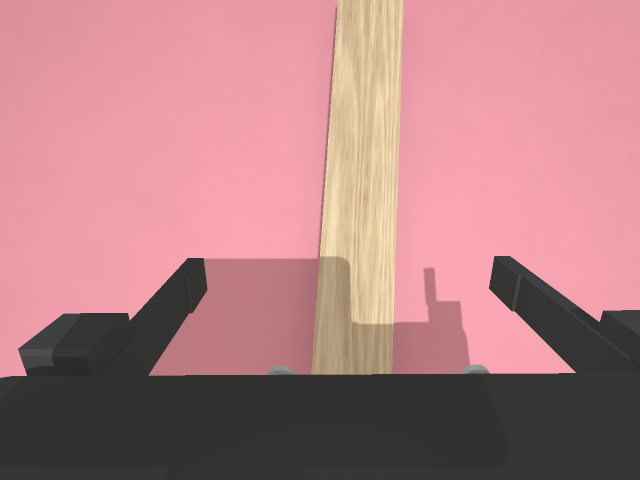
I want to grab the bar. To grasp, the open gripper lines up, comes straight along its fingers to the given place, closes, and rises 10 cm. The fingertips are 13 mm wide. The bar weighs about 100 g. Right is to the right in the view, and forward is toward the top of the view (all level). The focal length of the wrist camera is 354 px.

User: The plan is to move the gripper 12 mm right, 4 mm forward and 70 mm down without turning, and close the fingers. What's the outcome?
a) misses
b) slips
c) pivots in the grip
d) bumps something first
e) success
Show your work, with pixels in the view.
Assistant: Open fingertips: (268, 277) and (453, 276)
Their height above the table: 10 mm
Way in: clear.
The fingers overlap it by 9 mm from their tips.
Width at the pads: 41 mm
Once gripped, the pads press on it head-on.
Weight: about 100 g
Center of mass: (359, 207)
The pads can hold that.
Answer: e

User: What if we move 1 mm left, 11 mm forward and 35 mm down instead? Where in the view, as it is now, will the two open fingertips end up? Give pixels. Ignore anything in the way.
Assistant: (229, 256) and (451, 254)

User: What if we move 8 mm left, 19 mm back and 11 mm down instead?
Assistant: (189, 327) and (459, 326)
